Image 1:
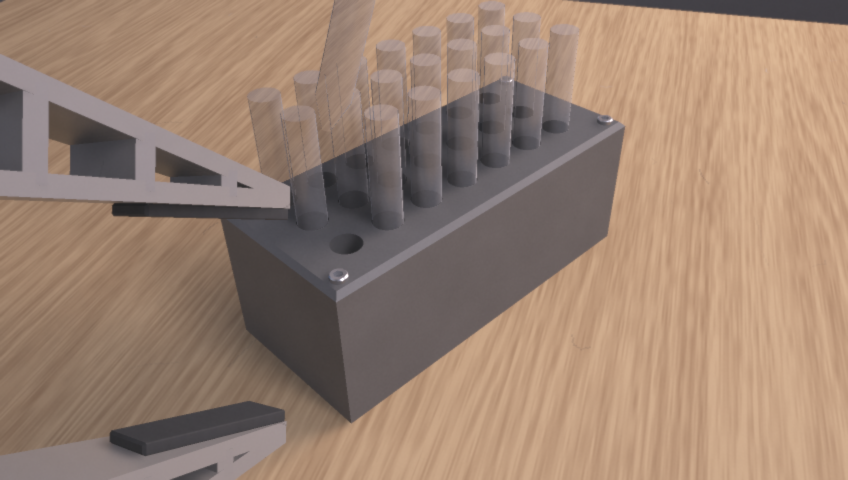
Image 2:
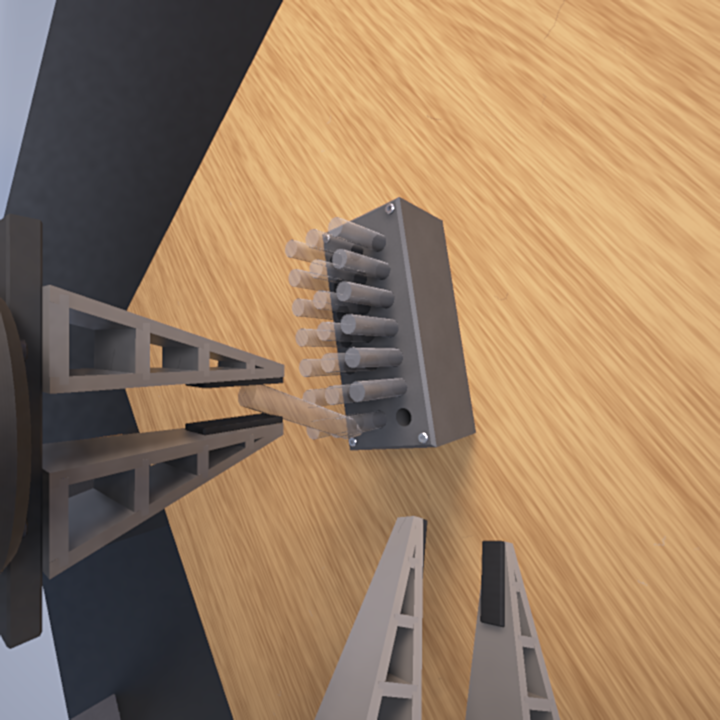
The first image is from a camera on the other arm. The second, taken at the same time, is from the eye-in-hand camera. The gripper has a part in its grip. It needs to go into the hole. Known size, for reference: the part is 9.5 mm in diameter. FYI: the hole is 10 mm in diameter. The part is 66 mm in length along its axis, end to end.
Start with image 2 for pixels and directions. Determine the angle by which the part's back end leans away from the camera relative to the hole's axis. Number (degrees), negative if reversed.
-6
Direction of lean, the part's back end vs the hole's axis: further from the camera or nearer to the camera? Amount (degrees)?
Nearer, 6 deg
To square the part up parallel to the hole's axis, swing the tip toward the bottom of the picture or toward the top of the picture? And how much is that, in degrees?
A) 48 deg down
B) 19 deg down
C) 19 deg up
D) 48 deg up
C
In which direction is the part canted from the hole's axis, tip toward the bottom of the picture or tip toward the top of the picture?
Down
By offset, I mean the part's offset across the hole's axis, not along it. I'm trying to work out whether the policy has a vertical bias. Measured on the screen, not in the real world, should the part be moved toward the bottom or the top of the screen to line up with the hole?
Top
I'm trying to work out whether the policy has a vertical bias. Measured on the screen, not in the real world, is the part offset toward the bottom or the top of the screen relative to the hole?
Bottom
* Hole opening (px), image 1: (346, 243)
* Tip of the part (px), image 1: (326, 129)
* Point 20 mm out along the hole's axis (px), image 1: (340, 186)
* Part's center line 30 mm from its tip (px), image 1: (352, 13)
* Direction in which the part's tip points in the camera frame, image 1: [-0.26, 0.87, 0.42]
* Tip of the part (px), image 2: (359, 432)
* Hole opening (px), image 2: (403, 417)
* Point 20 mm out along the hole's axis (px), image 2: (381, 421)
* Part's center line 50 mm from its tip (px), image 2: (280, 405)
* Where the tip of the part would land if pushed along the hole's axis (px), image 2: (404, 422)
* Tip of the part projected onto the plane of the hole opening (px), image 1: (339, 248)
